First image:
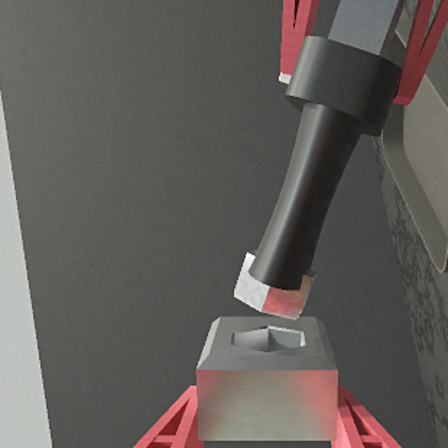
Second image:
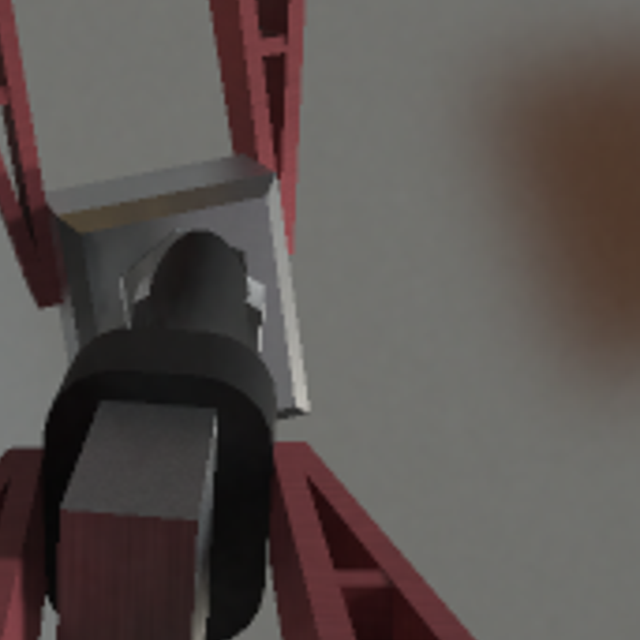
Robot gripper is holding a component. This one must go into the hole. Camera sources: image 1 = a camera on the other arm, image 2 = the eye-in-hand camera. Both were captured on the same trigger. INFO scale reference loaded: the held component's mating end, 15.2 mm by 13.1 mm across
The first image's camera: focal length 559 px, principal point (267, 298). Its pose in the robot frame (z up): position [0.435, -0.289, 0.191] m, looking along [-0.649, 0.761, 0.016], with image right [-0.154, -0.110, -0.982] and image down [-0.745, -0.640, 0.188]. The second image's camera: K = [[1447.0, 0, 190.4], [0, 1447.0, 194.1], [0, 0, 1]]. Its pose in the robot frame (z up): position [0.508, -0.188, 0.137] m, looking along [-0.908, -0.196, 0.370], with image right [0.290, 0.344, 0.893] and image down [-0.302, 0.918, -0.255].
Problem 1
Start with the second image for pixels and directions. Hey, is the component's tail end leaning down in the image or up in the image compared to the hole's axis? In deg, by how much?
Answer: 4° down
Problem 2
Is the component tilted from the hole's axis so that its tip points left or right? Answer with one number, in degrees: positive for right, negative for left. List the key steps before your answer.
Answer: Tip at (202, 314)
50 mm back along its center line: (149, 533)
If it were straight, that would be at (366, 485)
The difference has a component of 207.1 px left
At about 12.97 px/mm, that's 207.1 / 12.97 = 16.0 mm
Its tail end leans asin(16.0 / 50) = 19° that way, so its tip points right
So: 19
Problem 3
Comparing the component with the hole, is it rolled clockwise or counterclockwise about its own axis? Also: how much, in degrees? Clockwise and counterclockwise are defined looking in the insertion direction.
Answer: 11° clockwise
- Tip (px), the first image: (268, 304)
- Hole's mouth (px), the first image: (267, 338)
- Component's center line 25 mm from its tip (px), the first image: (311, 181)
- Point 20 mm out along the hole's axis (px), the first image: (267, 237)
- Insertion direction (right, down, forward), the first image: [0.00, 0.97, 0.25]
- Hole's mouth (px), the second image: (187, 299)
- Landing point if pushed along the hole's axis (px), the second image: (187, 298)
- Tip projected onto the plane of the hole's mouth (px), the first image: (268, 338)
